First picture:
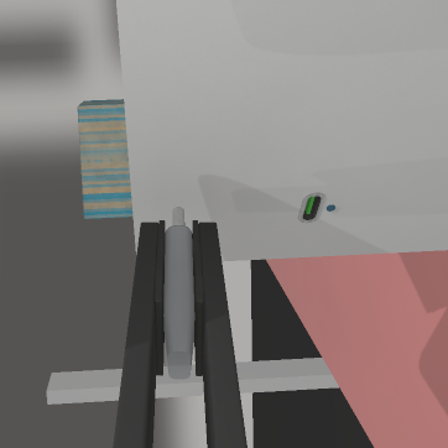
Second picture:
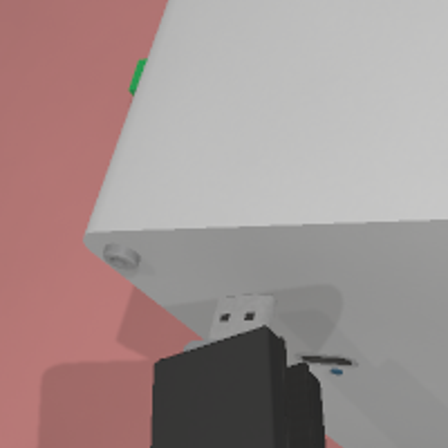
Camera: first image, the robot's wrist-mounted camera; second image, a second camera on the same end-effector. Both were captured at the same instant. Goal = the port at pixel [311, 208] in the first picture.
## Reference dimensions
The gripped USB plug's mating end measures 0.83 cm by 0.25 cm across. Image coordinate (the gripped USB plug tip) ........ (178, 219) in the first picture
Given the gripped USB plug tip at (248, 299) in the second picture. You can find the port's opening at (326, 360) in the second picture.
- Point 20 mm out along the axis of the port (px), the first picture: (339, 289)
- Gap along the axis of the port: 4 mm
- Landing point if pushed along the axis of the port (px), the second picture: (257, 267)
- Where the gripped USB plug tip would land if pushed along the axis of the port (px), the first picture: (177, 202)
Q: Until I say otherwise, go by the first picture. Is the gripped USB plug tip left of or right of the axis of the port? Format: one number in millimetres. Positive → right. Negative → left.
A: -29
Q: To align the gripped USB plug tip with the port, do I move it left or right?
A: Right
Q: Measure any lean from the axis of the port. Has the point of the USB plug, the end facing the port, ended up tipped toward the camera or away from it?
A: Away from it
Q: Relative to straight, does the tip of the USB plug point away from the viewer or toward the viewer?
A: away
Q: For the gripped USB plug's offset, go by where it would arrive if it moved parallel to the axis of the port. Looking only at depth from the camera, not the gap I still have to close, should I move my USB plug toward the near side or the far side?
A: Toward the far side.
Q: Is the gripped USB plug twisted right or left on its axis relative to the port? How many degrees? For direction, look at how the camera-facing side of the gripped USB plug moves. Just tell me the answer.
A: Left, 1°
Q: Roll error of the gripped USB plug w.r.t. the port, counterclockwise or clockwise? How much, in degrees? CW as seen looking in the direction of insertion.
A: Counterclockwise, 1°
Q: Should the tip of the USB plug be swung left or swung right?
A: It should be swung left.
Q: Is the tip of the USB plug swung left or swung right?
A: It's swung right.
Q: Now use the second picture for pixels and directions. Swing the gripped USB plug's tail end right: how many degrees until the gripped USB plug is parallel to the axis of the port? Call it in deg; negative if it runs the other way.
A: -2
